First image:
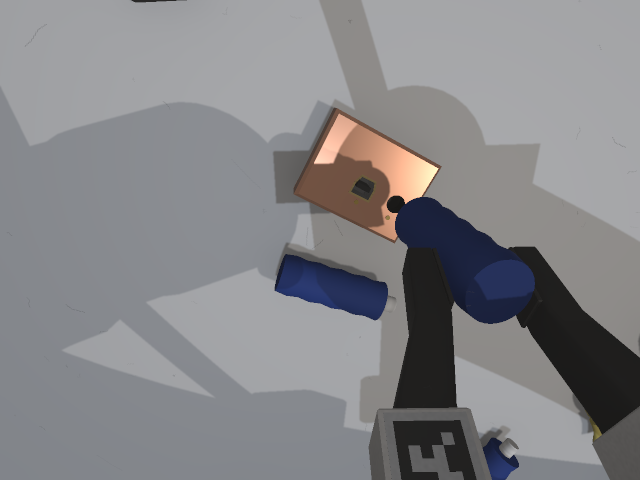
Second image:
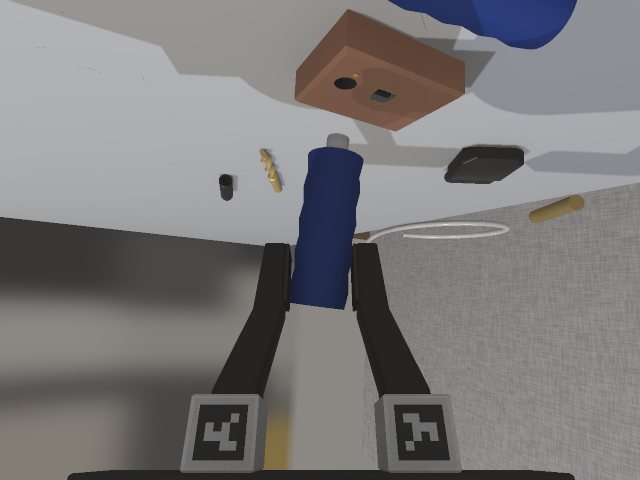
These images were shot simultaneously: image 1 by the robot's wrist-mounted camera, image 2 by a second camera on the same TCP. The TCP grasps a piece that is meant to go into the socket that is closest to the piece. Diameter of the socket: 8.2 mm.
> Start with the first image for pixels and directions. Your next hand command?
Tilt the piece's tail end 4° to the left and 2° toward the top of the picture, pivoting on its leading end. Shift the piece 1.4 mm to the left and 0.9 mm toward the bottom of the picture. Then push it straight in.
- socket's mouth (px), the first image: [395, 204]
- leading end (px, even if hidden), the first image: [412, 215]
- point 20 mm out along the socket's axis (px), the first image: [408, 217]
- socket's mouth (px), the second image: [345, 83]
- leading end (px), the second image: [338, 138]
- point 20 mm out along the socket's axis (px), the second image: [342, 136]
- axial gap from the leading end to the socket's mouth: 20.1 mm
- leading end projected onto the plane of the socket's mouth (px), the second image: [341, 84]
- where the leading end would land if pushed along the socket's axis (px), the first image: [399, 202]

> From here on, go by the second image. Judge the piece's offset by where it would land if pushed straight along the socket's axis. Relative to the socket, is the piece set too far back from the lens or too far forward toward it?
Too far back from the lens, 0.9 mm.

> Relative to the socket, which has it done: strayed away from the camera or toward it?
away
